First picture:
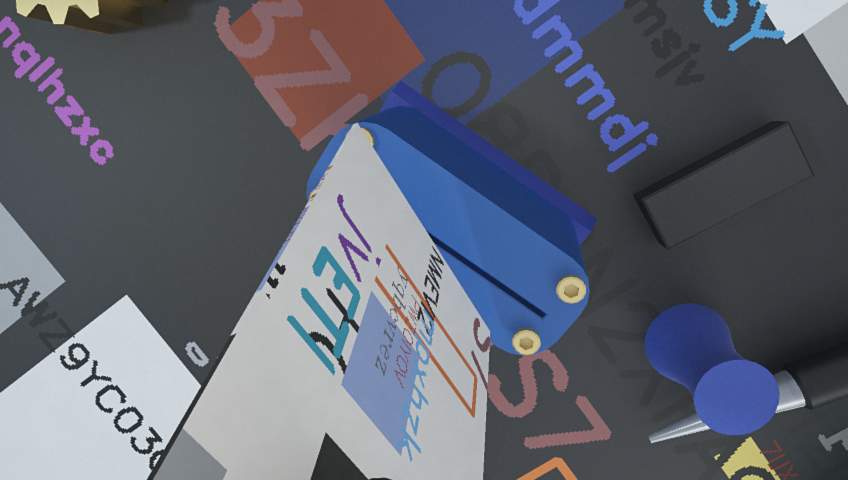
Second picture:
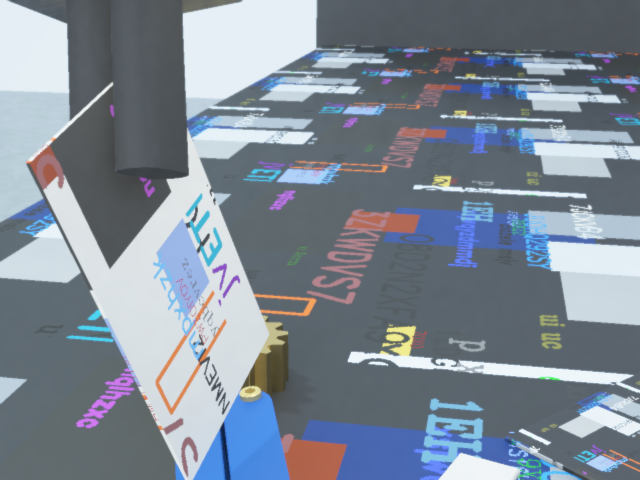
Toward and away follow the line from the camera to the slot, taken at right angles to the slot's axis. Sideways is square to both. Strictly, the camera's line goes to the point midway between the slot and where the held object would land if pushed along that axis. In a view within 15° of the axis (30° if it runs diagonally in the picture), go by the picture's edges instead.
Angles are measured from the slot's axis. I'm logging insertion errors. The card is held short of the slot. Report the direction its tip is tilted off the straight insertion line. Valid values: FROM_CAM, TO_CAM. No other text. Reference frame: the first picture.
TO_CAM

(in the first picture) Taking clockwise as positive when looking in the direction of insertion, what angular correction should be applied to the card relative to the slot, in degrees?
-29°

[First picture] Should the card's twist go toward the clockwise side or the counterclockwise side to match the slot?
counterclockwise

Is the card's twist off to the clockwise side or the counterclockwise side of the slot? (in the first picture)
clockwise

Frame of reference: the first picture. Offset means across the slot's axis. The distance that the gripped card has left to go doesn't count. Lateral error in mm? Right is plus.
-3.7 mm

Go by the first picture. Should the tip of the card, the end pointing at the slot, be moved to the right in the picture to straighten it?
Yes

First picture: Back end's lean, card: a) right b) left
a

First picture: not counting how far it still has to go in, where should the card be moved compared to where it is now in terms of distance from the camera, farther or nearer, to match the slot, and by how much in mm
farther, 4.3 mm
